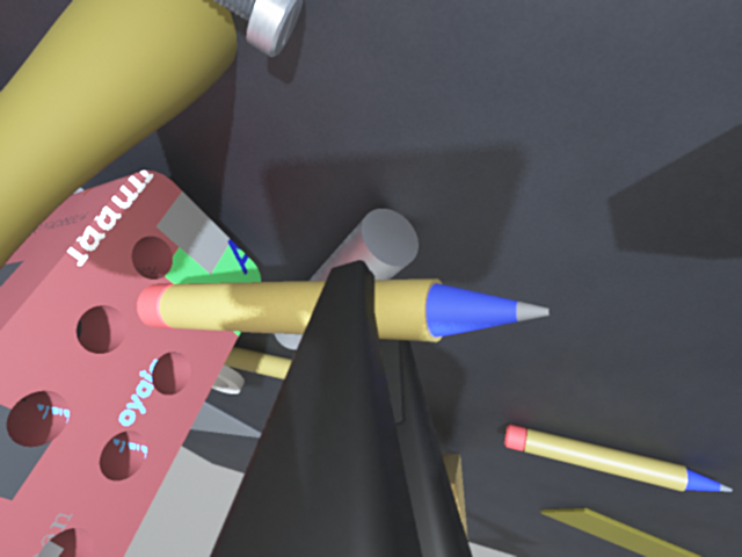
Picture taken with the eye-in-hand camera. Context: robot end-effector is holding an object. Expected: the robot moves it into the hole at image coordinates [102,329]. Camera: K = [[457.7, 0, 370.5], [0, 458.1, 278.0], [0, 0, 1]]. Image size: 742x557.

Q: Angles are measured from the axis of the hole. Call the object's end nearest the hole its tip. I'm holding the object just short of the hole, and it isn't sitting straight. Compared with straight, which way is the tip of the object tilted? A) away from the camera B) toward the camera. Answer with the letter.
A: B
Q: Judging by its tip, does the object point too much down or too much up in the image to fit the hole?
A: up
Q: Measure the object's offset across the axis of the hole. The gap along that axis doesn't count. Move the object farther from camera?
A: No
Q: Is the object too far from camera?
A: Yes
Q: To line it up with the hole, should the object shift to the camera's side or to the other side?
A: the camera's side
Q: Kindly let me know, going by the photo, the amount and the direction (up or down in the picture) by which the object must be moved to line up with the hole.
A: Down, 5.3 mm
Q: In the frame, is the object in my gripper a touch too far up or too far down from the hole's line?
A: up
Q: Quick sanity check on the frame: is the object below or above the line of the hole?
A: Above
